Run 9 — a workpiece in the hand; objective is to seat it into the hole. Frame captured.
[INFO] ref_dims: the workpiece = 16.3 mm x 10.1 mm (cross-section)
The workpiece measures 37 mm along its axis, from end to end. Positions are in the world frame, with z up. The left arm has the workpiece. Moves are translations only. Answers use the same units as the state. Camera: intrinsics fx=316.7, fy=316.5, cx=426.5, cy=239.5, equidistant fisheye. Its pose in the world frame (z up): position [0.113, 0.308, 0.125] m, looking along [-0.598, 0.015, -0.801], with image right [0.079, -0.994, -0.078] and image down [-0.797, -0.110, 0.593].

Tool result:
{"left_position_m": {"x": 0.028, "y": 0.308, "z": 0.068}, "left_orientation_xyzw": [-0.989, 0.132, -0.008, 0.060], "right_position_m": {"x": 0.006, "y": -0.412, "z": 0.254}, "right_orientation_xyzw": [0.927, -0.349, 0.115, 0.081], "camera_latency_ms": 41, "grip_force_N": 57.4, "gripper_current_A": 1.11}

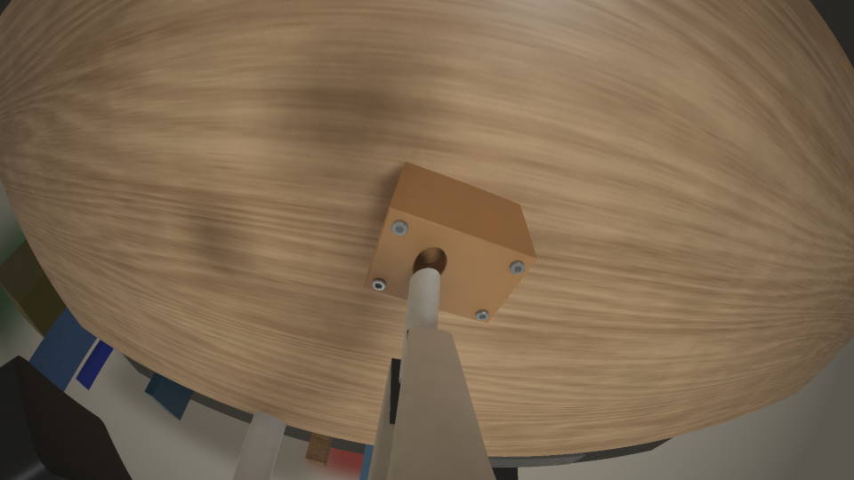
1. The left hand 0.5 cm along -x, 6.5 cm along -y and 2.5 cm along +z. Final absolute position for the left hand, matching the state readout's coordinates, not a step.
{"x": 0.023, "y": 0.243, "z": 0.093}
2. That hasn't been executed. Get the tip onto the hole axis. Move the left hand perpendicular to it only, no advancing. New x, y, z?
{"x": 0.032, "y": 0.307, "z": 0.068}
